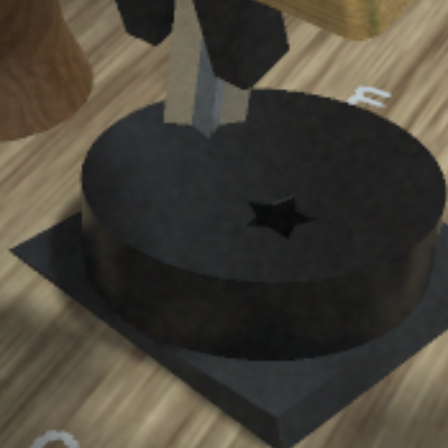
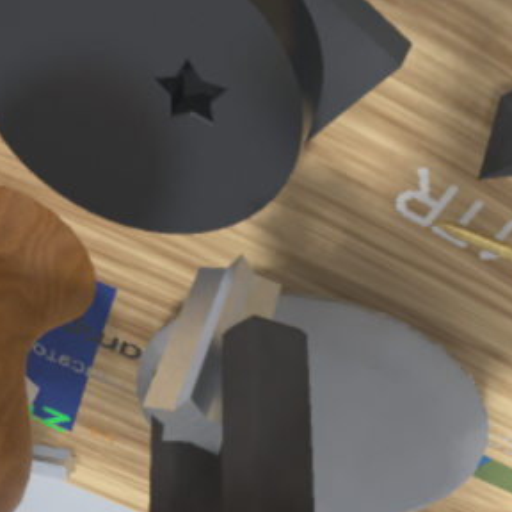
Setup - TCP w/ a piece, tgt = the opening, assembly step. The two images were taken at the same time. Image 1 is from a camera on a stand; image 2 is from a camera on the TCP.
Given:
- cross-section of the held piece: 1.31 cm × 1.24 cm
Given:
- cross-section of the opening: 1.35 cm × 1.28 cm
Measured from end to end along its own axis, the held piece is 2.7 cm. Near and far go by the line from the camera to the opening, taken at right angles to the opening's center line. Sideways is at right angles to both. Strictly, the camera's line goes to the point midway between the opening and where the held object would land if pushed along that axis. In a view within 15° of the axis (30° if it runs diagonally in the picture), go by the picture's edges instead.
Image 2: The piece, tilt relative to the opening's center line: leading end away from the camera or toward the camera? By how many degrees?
Away, 4.9 deg
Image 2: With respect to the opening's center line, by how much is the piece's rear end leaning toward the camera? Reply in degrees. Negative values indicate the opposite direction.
4.9
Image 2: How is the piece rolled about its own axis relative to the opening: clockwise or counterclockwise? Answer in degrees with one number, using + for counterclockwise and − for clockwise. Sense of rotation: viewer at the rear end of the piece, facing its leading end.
-2.1
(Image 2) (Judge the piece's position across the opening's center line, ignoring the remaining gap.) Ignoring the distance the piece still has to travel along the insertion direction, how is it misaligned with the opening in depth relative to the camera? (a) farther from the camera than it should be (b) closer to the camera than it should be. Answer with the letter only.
a
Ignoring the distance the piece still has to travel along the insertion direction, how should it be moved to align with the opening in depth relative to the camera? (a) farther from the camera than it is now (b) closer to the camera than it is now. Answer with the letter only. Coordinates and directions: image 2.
b
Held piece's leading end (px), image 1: (202,113)
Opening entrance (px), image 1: (277,215)
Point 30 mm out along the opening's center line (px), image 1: (293,63)
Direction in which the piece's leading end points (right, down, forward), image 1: [-0.04, 0.71, 0.71]
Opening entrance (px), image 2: (189,94)
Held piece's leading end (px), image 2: (239,284)
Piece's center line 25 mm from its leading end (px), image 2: (193,415)
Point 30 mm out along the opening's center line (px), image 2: (119,200)
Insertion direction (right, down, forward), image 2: [0.32, -0.80, 0.51]
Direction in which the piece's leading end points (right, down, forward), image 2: [0.26, -0.78, 0.57]
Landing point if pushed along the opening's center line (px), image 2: (287,169)
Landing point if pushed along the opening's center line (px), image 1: (194,267)
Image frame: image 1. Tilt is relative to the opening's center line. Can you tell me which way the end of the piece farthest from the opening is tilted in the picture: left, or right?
Right
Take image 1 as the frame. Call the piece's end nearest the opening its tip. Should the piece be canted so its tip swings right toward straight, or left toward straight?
Right
